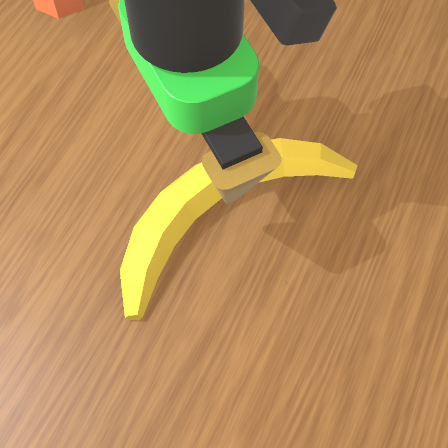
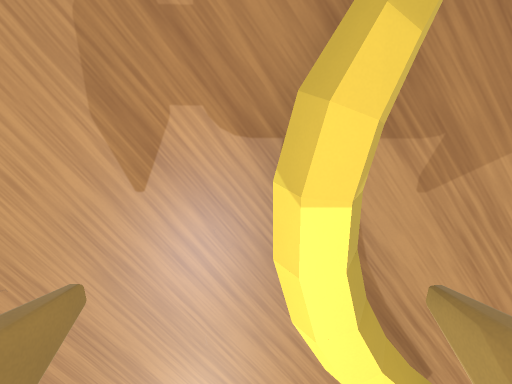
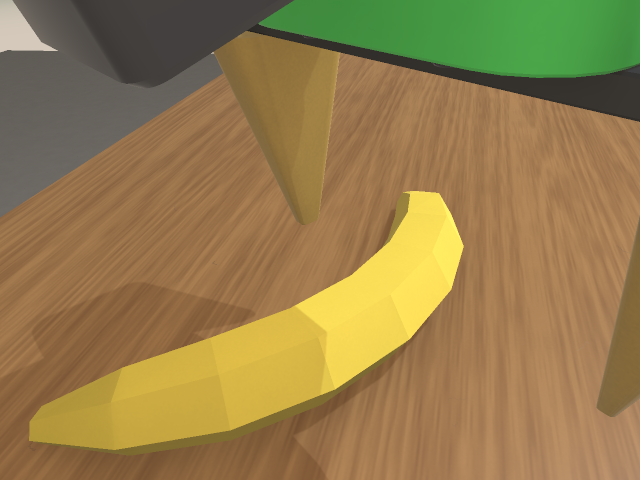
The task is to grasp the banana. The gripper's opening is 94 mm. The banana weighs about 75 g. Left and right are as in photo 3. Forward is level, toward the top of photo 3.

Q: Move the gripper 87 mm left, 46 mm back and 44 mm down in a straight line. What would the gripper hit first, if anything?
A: The table
